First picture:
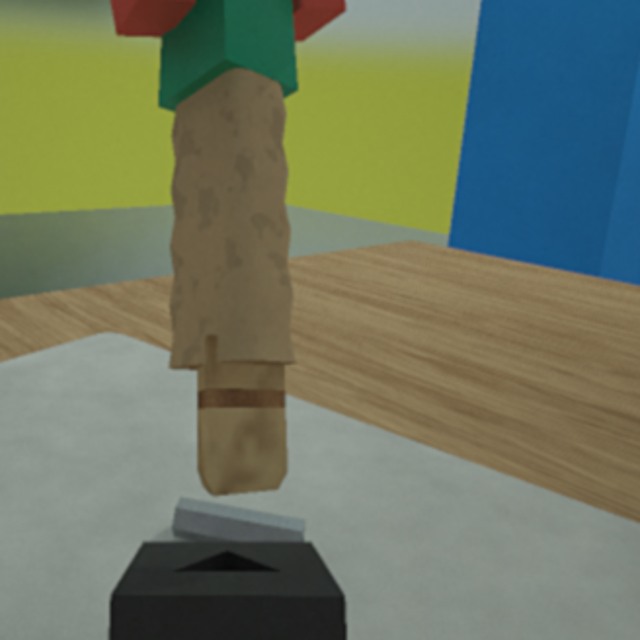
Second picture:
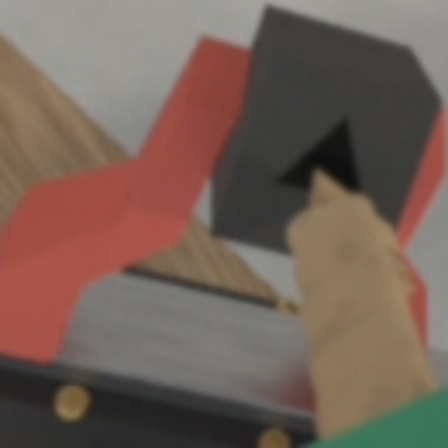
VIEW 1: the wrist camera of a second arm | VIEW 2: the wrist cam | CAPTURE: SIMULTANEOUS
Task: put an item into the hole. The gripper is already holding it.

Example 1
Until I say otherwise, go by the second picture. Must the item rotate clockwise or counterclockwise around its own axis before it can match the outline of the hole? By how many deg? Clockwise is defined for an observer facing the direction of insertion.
Clockwise, 39 degrees

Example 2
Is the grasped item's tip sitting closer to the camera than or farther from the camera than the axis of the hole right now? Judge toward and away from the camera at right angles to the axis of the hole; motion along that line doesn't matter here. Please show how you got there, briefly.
The second picture: tip at (333,214), hole at (328,168)
The first picture: tip at (231,491), hole at (227,564)
Let g be the gap along the axis, d the offset away from the second picture's camera, and s the offset to the right in the second picture
s ≈ -0.7 mm
In the second picture it looks 5.2 mm out along the axis: 0.41 g + 0.91 d + 0.01 s = 5.2
In the first picture it looks 7.4 mm out along the axis: 0.98 g - 0.18 d + 0.12 s = 7.4
Solving: g = 8.0 mm, d = 2.1 mm
So: Farther
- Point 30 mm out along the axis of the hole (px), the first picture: (226,304)
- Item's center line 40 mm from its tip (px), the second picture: (387,423)
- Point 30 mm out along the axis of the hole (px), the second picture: (360,293)
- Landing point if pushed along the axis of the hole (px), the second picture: (326,184)
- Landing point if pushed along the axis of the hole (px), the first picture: (231,568)
